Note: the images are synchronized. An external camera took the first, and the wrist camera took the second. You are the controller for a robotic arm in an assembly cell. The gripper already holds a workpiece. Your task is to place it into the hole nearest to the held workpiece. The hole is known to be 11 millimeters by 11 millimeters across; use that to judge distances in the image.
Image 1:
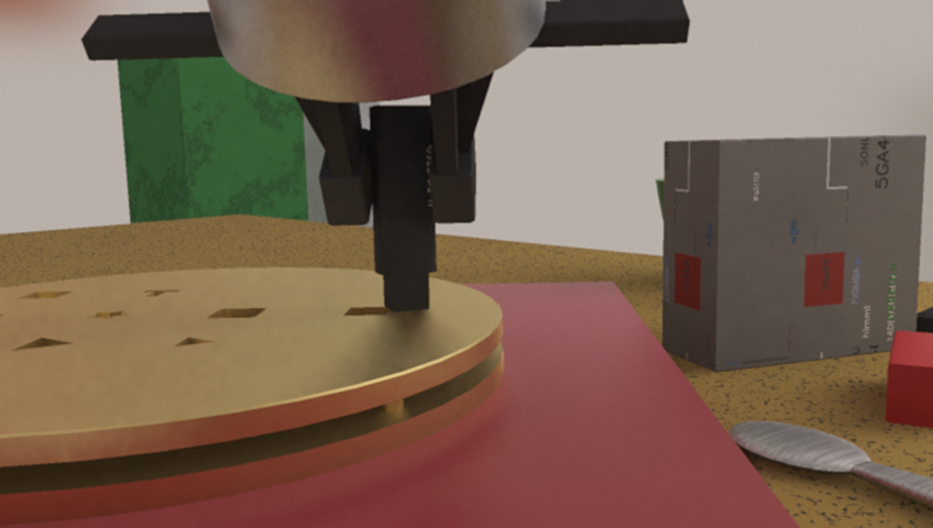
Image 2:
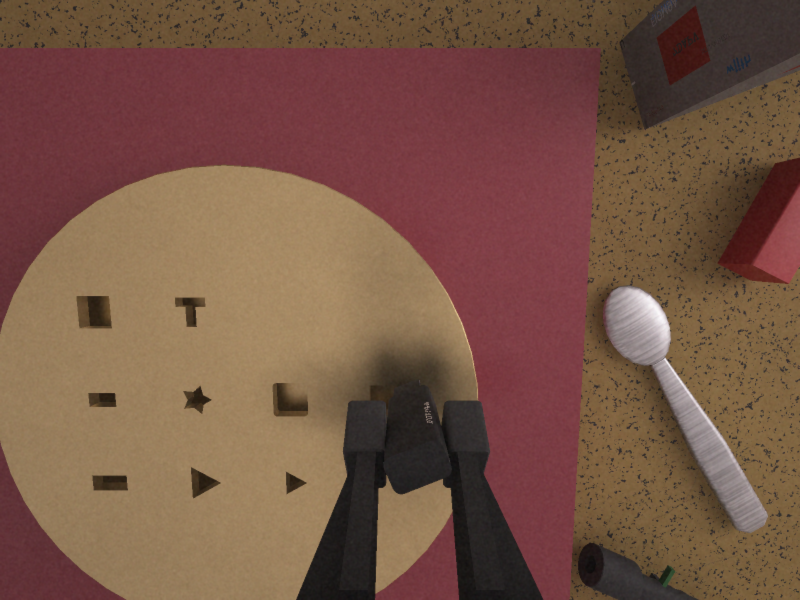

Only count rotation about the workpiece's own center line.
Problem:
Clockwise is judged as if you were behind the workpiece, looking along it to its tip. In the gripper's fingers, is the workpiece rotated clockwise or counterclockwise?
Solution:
counterclockwise

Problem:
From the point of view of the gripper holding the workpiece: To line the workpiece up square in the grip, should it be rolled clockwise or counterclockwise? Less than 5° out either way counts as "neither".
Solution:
clockwise
